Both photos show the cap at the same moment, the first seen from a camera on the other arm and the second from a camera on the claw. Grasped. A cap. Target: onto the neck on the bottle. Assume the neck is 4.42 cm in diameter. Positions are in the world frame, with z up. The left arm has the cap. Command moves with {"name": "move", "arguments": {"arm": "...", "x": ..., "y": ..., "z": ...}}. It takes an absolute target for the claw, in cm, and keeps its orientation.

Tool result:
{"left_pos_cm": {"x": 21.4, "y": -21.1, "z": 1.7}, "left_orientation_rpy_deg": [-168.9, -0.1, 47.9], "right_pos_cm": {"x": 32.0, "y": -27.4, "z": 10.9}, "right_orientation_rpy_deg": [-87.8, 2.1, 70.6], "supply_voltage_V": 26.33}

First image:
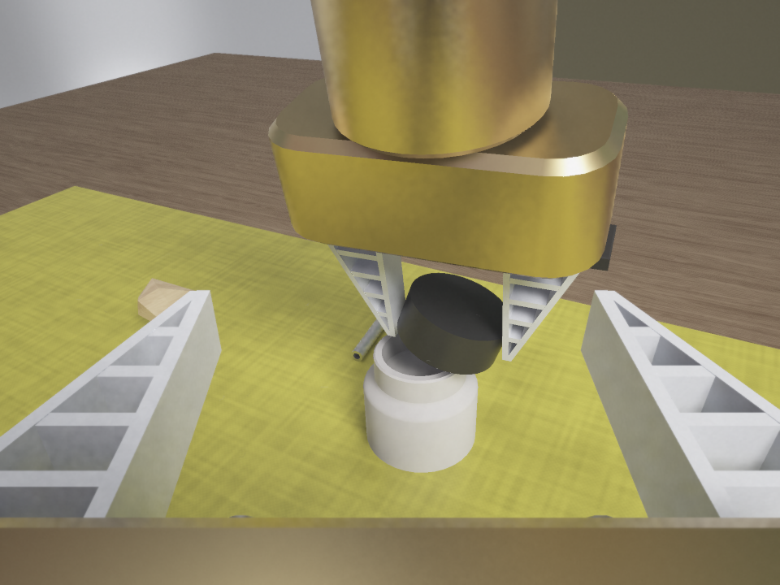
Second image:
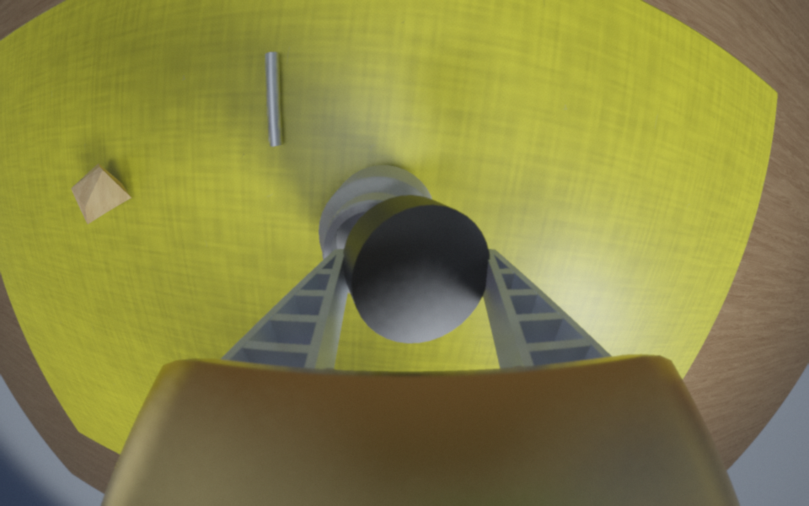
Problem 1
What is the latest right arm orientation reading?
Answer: [-87.8, 2.1, 70.6]

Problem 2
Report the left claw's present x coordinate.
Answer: 21.4 cm

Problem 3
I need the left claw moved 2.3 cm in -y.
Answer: {"name": "move", "arguments": {"arm": "left", "x": 21.4, "y": -23.4, "z": 1.7}}
